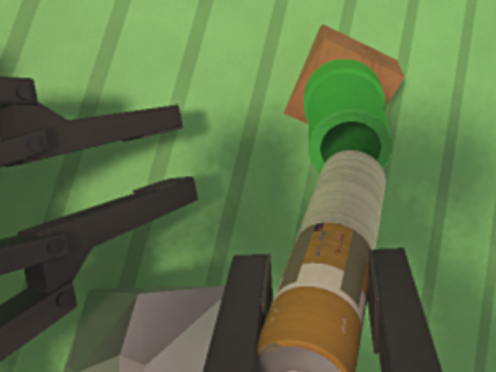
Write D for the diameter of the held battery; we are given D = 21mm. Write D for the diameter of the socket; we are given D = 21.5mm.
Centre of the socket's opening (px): x=350, y=148
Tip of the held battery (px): x=353, y=178
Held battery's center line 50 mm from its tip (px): x=320, y=301
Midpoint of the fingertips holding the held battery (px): x=320, y=278
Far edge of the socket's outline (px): x=354, y=174
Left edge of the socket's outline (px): x=320, y=152
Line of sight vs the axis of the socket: 32 degrees
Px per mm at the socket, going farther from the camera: 2.5
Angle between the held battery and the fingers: 13 degrees
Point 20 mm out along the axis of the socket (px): x=355, y=182
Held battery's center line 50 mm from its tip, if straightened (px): x=370, y=305
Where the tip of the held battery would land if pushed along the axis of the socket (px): x=350, y=152
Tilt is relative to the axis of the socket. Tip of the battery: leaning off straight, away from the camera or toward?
Away
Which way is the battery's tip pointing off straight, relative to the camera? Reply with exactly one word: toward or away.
away
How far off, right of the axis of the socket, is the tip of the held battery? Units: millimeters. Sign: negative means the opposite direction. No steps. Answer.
-0.3
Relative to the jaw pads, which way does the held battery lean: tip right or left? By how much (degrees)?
Right, 13 degrees
